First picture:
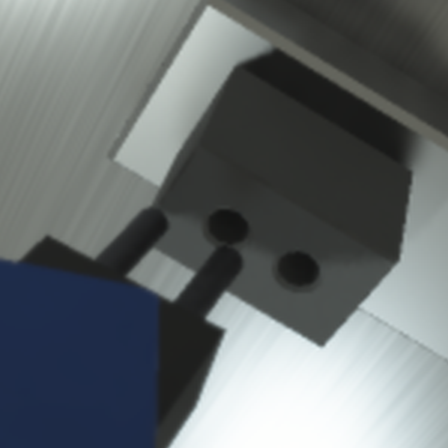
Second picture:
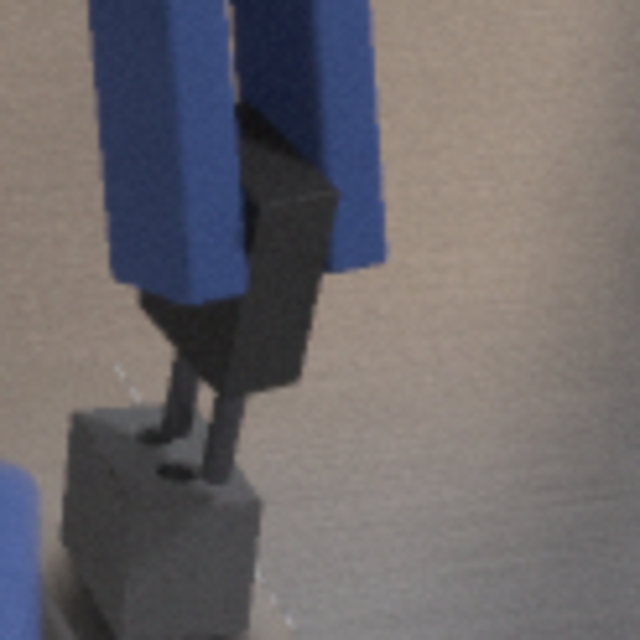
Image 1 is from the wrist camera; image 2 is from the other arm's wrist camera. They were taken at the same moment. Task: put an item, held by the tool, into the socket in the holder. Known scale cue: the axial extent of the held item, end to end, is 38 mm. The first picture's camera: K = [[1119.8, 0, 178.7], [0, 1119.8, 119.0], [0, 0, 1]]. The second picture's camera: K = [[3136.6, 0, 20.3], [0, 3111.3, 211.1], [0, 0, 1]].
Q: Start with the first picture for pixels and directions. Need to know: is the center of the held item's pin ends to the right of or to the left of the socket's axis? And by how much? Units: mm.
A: left, 7 mm
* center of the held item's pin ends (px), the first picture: (190, 240)
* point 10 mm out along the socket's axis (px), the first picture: (241, 316)

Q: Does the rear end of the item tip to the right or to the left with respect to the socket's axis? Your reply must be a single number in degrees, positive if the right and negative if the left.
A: -11
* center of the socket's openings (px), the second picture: (164, 452)

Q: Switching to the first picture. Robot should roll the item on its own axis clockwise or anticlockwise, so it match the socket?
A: clockwise

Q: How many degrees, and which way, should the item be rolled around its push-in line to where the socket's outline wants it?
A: 13° clockwise.
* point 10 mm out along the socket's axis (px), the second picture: (172, 367)
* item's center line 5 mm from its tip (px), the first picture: (168, 266)
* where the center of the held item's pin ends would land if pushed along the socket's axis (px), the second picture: (192, 482)
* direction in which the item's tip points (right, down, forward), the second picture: [-0.12, 0.82, 0.56]
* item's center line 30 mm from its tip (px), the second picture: (242, 214)

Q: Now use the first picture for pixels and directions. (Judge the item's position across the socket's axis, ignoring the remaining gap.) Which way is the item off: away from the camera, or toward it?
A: toward
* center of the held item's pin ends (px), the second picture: (195, 453)
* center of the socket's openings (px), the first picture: (262, 250)
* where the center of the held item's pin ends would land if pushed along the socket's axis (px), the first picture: (199, 220)

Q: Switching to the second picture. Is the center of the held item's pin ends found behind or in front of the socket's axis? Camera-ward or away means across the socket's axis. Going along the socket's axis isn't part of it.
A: in front

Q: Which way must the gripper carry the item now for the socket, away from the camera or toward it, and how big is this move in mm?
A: Away from the camera, 6 mm.
